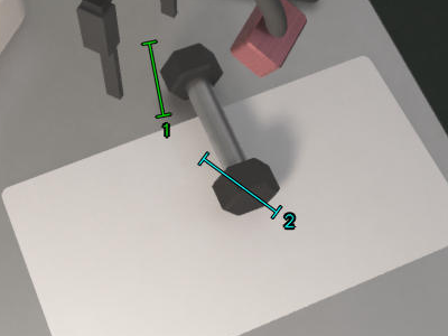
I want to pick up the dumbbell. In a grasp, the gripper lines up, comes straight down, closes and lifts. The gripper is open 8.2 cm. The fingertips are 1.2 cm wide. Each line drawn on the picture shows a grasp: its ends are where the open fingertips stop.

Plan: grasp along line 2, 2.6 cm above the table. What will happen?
It swings in the fingers, since they grip too far from its center of mass.
